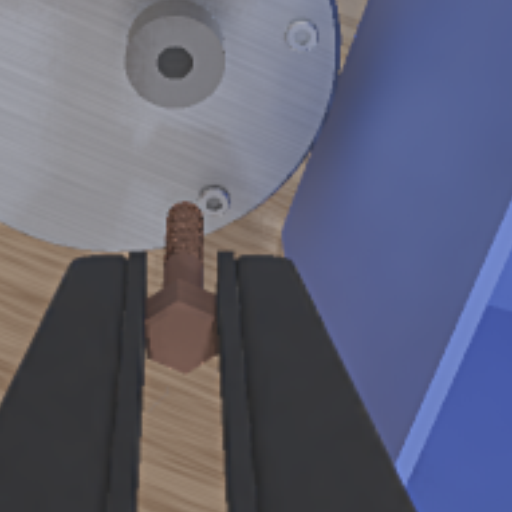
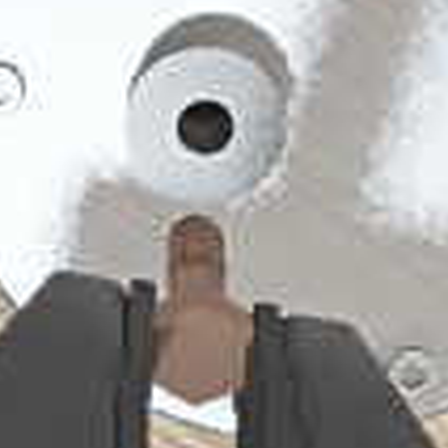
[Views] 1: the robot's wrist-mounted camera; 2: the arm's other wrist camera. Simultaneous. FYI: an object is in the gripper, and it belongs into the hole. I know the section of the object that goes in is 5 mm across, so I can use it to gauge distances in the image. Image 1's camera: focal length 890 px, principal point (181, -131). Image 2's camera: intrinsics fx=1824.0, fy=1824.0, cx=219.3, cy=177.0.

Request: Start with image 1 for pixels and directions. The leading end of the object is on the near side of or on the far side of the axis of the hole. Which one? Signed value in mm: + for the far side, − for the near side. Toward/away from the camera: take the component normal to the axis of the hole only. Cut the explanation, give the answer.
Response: 1.9

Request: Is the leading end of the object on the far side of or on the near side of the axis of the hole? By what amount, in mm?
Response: 1.9 mm to the far side

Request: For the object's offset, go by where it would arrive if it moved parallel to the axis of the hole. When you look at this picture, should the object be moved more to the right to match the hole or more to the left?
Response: left

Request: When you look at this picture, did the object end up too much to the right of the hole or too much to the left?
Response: right

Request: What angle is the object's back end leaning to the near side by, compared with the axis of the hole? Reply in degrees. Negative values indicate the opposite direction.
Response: 3
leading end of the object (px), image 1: (185, 217)
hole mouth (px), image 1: (175, 62)
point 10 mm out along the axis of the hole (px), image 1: (174, 89)
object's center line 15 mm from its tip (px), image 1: (183, 290)
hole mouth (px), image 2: (205, 127)
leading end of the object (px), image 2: (195, 239)
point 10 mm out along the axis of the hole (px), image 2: (206, 154)
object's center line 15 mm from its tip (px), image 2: (198, 312)
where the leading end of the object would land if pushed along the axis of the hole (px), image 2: (193, 108)
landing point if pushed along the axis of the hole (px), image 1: (184, 72)

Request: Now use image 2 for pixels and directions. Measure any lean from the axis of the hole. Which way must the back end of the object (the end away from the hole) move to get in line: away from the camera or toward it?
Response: Toward it
